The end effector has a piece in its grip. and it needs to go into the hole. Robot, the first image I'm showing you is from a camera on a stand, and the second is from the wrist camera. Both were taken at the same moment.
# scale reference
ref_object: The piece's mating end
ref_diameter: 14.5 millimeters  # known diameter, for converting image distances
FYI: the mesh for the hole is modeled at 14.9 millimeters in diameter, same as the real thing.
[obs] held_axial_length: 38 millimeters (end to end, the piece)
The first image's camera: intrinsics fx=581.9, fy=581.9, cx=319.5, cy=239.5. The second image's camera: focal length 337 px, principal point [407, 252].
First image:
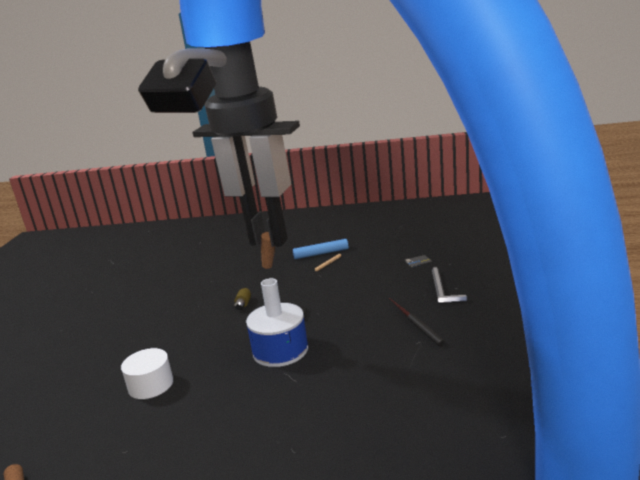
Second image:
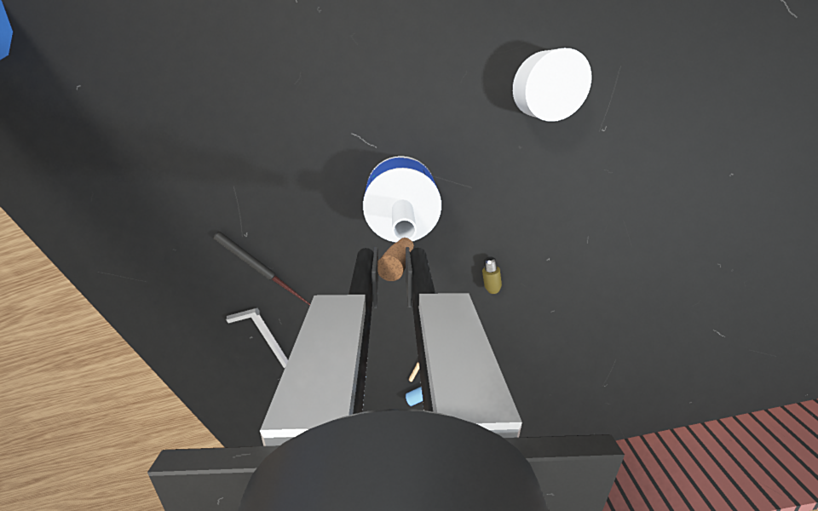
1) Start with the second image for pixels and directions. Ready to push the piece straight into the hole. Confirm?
No. Tilt the piece's back end 14.8° right and 8.0° away from the camera, pivoting on its tip. Move the piece 2.1 mm towards the camera. Then guide it straight in.

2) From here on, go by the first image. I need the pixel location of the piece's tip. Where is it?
[267, 265]

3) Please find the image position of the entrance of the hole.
[268, 282]

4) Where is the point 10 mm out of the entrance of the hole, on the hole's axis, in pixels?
[267, 274]

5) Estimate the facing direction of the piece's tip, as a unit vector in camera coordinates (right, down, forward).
[-0.10, 0.82, 0.56]

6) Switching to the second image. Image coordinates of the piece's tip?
[405, 245]

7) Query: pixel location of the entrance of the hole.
[404, 230]

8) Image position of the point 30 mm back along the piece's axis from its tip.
[393, 262]

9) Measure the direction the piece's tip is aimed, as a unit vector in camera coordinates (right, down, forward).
[0.22, -0.36, 0.91]

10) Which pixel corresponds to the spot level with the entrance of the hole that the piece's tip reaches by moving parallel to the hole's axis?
[404, 232]

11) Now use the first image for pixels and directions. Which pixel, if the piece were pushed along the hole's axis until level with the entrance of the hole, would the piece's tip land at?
[269, 281]

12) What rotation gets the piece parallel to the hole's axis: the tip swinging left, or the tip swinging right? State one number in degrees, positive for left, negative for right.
-10.1

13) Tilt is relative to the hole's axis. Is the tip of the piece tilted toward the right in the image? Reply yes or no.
no
